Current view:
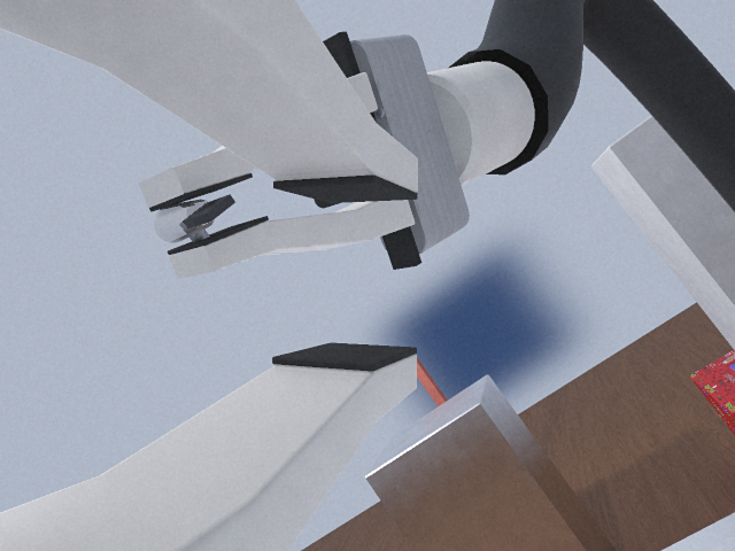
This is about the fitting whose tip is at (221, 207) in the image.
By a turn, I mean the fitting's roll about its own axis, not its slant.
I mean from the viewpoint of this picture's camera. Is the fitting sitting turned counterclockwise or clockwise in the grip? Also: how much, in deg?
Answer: Counterclockwise, 16°
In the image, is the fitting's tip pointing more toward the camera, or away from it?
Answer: Toward
